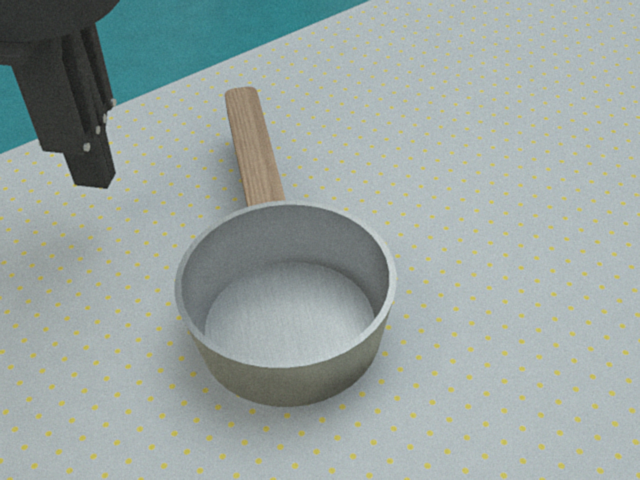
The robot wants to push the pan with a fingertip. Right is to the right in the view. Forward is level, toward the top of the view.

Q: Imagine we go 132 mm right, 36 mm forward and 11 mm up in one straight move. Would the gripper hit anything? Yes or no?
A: No
